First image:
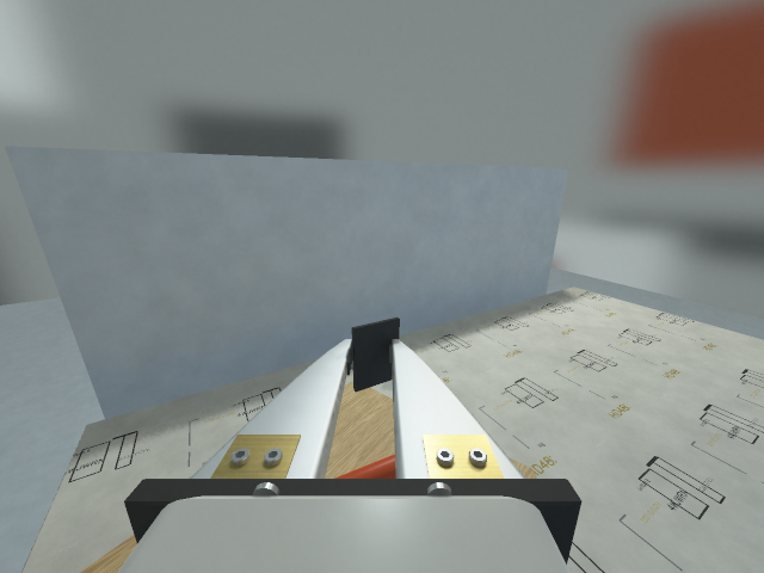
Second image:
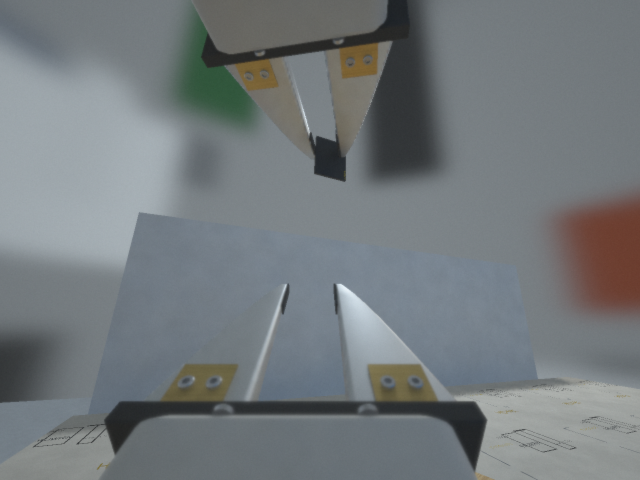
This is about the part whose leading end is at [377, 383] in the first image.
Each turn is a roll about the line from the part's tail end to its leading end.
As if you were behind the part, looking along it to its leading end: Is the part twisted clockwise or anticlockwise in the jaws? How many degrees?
31° anticlockwise
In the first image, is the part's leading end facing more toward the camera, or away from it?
Away
